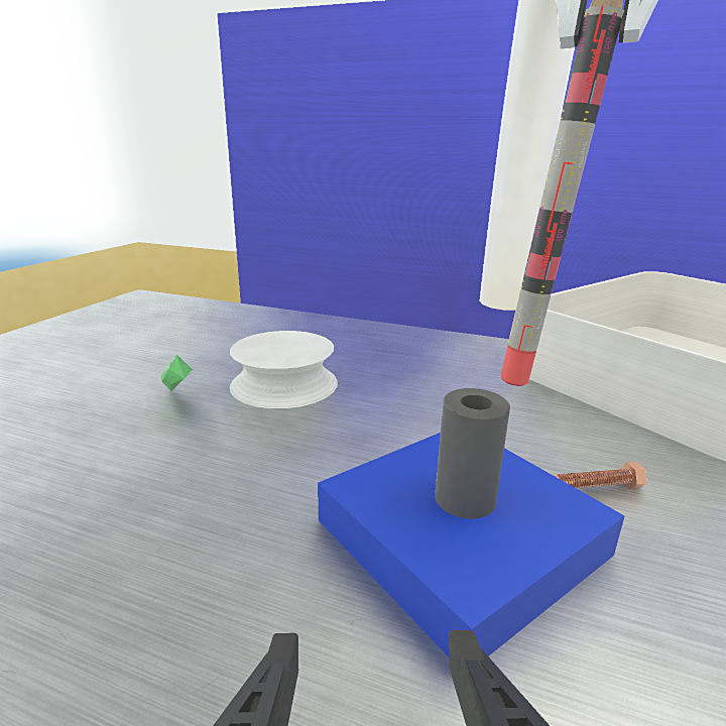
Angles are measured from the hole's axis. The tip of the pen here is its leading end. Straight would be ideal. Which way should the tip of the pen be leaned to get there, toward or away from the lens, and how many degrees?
Away from the lens, 2°
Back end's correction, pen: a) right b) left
b
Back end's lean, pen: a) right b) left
a
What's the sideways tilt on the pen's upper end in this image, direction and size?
Right, 5°
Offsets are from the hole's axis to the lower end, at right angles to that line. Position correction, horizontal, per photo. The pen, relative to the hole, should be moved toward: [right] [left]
Left
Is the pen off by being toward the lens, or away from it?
Toward the lens, 2 mm.
